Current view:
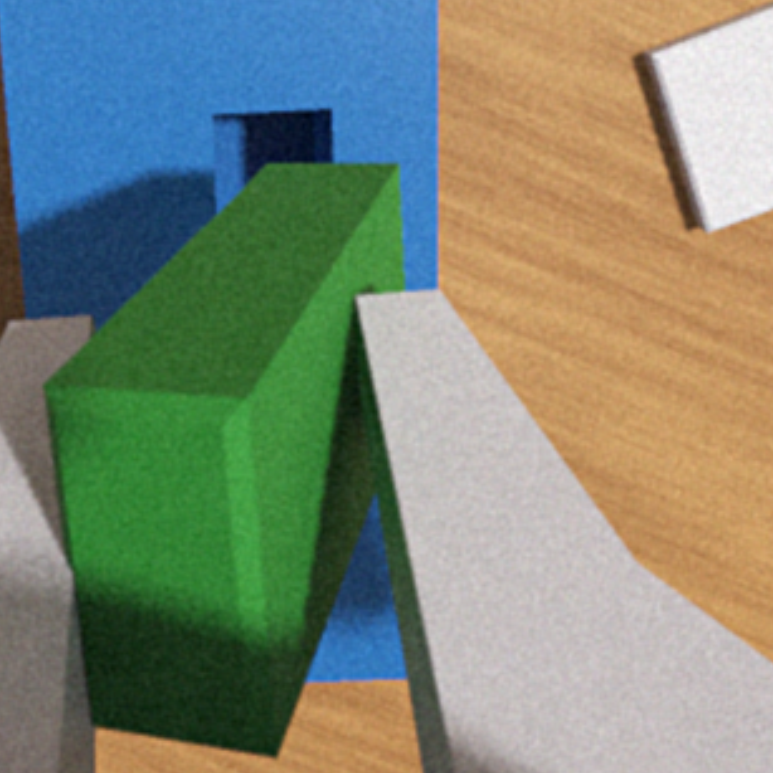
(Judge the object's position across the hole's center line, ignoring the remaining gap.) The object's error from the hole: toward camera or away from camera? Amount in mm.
Toward camera, 0.7 mm.

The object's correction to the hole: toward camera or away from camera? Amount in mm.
Away from camera, 0.7 mm.

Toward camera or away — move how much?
0.7 mm away from the camera.

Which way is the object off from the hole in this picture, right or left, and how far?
Right, 4.4 mm

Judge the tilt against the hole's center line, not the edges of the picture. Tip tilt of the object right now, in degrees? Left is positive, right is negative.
-18°

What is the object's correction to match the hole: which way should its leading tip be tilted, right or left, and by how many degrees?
Left, 18 degrees

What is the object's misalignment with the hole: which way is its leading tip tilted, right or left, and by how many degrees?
Right, 18 degrees

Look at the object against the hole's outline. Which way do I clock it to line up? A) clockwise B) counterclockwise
A
